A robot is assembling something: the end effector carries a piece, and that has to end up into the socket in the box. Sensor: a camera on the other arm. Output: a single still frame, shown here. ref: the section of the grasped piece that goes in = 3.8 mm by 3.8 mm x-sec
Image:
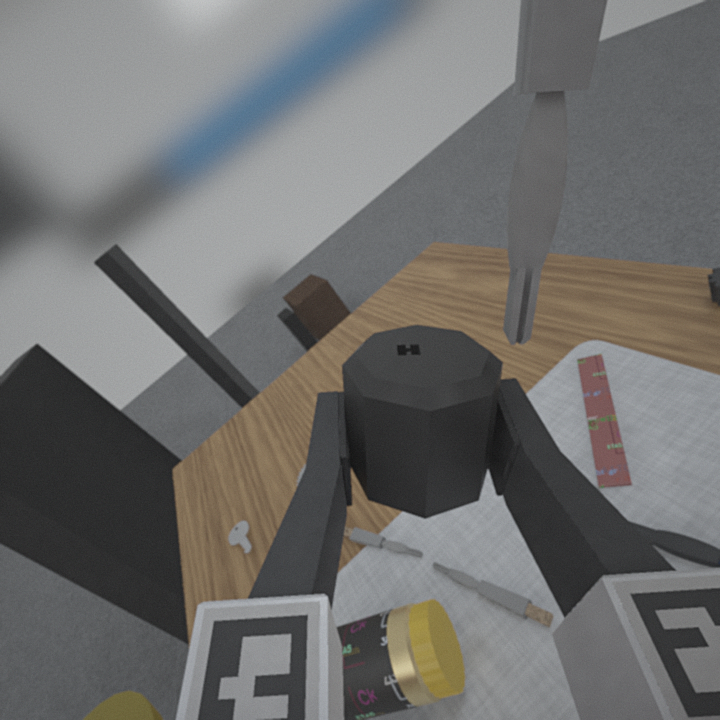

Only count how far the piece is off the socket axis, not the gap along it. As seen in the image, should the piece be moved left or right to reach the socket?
Left
